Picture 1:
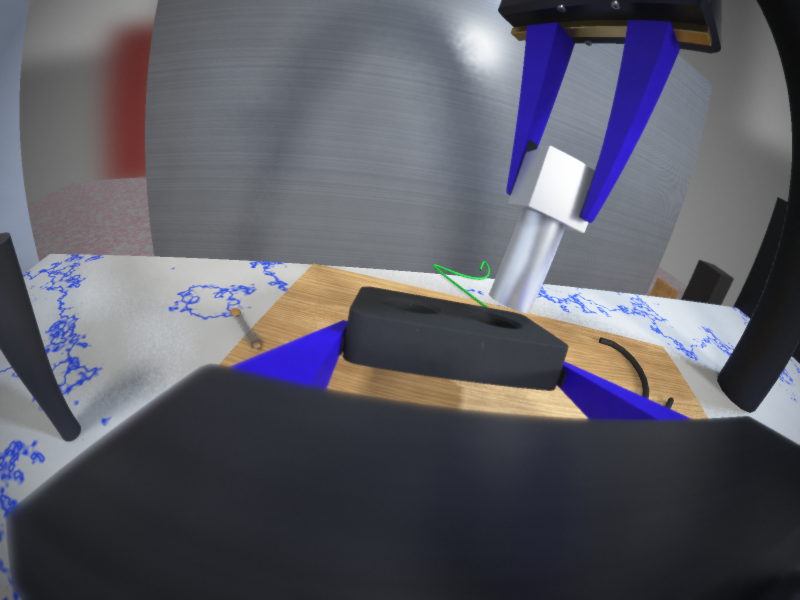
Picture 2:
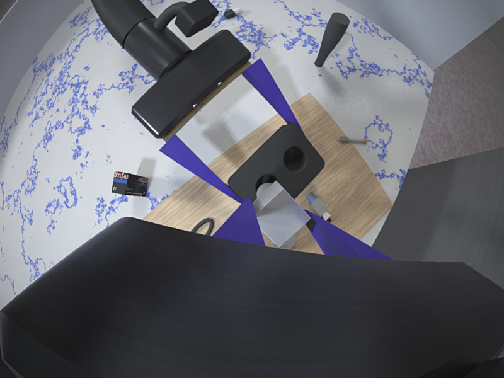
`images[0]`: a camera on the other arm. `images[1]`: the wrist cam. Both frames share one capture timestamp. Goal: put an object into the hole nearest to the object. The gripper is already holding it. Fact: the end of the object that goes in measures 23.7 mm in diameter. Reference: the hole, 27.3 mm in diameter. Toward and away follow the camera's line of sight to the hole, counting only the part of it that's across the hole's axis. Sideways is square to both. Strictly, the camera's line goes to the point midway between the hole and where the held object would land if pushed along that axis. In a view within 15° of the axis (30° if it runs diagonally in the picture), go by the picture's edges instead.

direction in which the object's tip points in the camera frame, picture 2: [-0.05, -0.20, 0.98]
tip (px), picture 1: x=509, y=303
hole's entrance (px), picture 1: x=493, y=319
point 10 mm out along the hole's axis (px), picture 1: x=498, y=300
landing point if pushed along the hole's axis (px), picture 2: x=265, y=192
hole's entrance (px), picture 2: x=268, y=187
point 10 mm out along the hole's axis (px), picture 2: x=271, y=188

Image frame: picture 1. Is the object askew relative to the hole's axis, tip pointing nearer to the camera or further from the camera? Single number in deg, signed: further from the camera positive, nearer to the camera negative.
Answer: +3

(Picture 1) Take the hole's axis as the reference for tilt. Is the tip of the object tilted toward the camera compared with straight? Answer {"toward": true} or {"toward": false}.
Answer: {"toward": false}
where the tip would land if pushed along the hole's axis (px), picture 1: x=505, y=321
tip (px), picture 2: x=267, y=194
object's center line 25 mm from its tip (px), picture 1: x=528, y=258
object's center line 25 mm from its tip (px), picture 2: x=271, y=200

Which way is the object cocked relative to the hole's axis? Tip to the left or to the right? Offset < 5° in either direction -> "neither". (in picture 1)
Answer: left

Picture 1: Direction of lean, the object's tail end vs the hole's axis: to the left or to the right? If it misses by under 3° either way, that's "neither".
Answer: right
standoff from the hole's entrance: 0.010 m

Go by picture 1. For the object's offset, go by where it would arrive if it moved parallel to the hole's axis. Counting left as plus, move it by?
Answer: 6 mm

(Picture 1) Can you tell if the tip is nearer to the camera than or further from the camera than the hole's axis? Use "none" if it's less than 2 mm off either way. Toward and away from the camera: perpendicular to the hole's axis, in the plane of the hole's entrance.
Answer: further

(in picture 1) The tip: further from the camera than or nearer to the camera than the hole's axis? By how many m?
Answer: 0.003 m further

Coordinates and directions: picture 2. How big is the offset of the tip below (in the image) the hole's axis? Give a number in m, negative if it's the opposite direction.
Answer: +0.007
